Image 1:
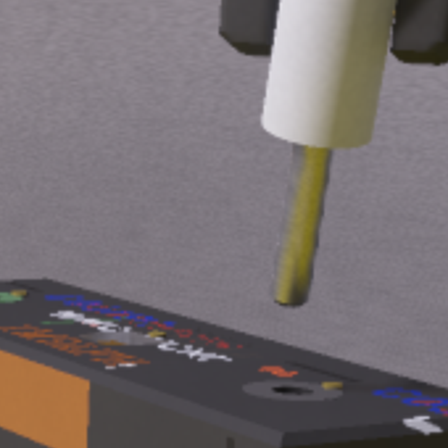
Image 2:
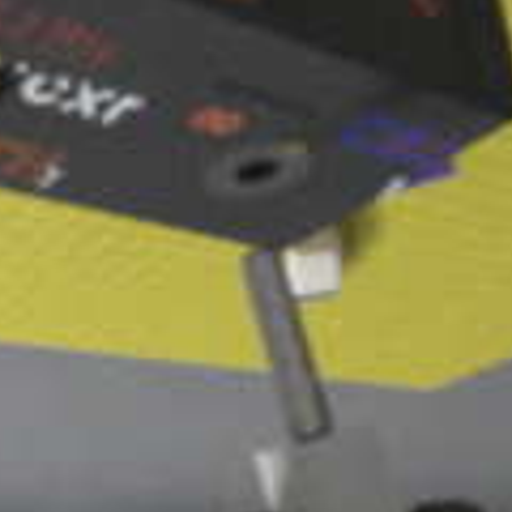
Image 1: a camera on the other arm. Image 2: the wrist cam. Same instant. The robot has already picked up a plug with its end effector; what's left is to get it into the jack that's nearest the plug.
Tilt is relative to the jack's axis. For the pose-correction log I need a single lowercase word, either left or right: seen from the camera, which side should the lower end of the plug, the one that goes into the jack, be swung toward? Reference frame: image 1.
right

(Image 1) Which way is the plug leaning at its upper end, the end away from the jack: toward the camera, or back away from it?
Toward the camera

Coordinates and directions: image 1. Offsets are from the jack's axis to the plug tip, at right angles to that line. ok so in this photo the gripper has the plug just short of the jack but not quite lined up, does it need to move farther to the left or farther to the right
farther to the right

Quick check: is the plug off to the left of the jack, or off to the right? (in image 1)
It's off to the left.

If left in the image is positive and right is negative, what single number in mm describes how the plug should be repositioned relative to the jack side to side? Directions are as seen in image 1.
-1 mm

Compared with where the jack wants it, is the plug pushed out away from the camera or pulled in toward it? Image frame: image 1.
Pushed out
